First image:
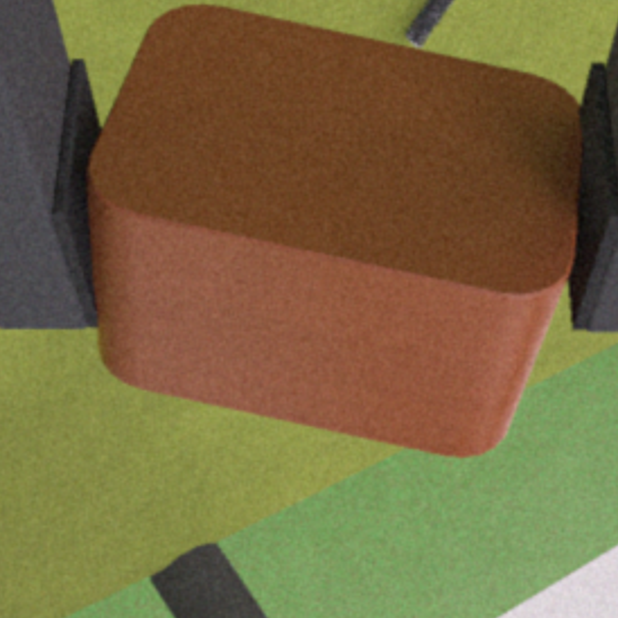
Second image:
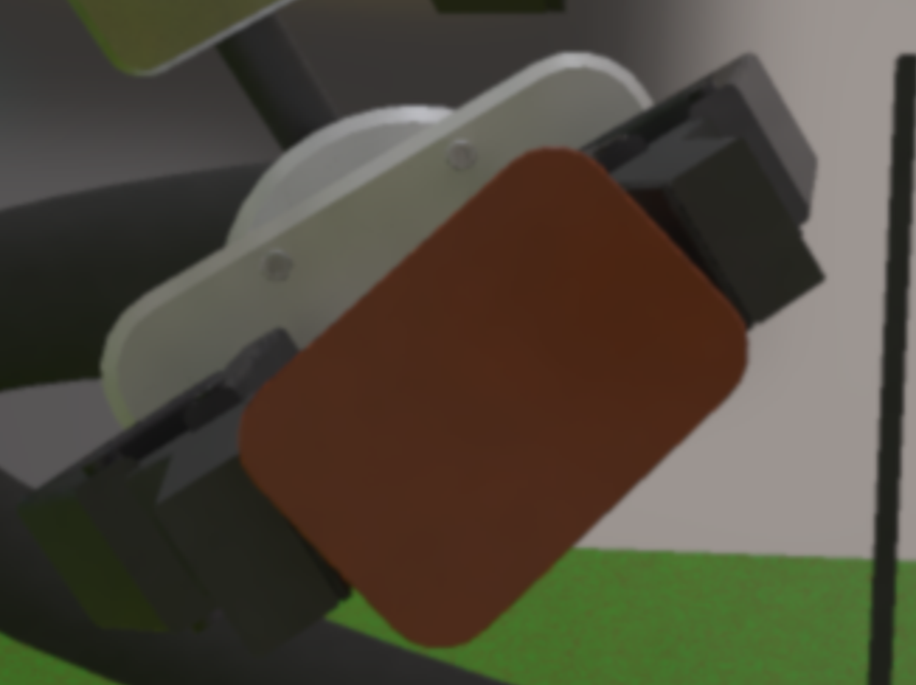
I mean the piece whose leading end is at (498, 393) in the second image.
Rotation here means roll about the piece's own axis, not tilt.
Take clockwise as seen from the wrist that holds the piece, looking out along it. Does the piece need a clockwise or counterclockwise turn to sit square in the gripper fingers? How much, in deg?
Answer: Counterclockwise, 10°
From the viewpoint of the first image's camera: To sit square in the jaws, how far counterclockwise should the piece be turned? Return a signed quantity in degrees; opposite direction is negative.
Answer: 10
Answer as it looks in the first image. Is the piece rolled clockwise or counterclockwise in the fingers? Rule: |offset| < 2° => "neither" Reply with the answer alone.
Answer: Clockwise
